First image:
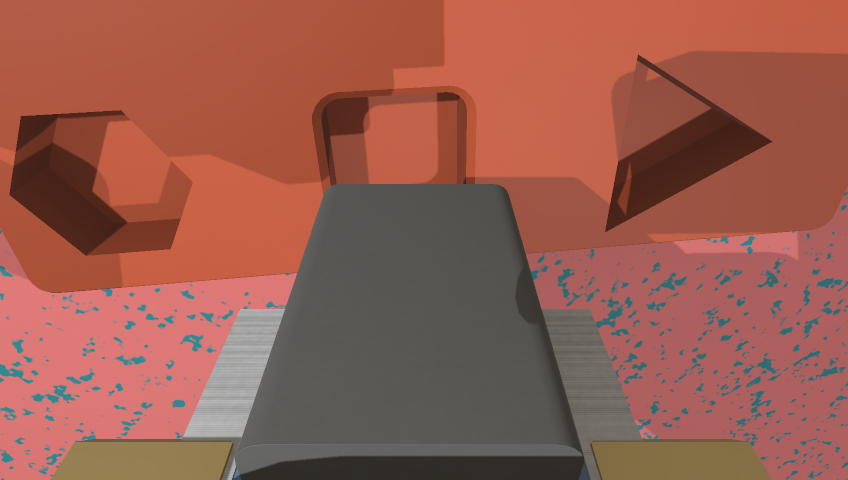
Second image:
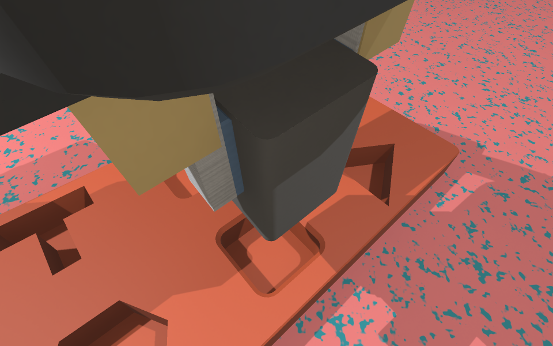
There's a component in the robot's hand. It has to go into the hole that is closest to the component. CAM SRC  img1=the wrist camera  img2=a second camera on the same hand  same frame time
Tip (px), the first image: (416, 259)
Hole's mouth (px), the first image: (398, 167)
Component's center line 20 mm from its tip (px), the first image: (415, 340)
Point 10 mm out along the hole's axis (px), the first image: (400, 184)
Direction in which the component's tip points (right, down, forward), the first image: [0.00, -0.57, 0.82]
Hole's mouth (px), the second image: (270, 240)
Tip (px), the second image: (276, 183)
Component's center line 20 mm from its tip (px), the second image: (276, 146)
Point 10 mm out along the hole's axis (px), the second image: (271, 229)
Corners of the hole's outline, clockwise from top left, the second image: (215, 235), (274, 195), (325, 244), (265, 297)
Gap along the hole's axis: 41 mm
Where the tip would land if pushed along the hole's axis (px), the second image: (272, 239)
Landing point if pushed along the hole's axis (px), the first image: (402, 169)
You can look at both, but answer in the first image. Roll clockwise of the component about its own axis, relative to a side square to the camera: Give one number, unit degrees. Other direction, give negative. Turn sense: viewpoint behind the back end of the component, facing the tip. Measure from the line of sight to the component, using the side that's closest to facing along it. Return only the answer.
-1
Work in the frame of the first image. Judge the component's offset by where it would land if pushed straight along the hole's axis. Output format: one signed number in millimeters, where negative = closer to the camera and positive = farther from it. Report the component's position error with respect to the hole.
1
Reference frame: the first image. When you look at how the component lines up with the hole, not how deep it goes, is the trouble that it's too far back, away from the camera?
Yes
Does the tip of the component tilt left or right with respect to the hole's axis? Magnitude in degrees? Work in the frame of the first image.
6° right
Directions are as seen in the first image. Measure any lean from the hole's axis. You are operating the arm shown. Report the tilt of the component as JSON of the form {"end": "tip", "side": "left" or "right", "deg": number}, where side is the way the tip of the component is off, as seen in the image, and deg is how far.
{"end": "tip", "side": "right", "deg": 6}
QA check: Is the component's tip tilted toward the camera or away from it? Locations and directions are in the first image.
The tip is tilted 3° toward the camera.
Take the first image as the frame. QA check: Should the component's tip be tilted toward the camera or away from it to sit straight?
The tip should be tilted 3° away from the camera.
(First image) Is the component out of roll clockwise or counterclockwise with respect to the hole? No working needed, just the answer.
Clockwise
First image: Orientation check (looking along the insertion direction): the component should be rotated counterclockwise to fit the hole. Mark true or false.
True
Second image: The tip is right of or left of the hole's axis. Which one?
Right
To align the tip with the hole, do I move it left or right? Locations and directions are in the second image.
Left
